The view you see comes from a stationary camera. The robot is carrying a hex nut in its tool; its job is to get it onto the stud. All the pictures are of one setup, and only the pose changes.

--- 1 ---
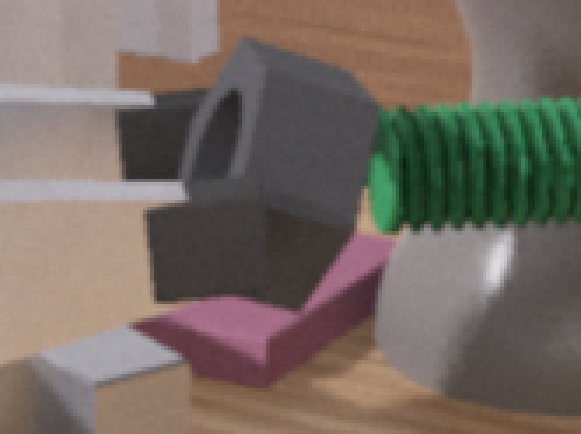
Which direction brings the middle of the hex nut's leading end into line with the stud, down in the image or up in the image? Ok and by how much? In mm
Up, 2.5 mm

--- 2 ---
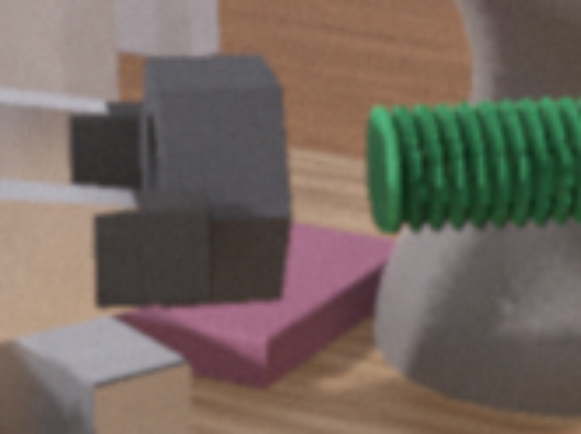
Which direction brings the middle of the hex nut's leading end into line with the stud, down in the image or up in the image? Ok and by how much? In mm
0.0 mm

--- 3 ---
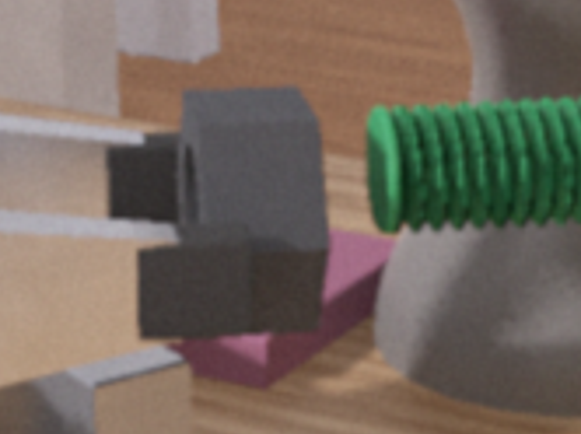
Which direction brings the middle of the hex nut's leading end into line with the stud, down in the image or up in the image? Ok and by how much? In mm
Up, 4.8 mm
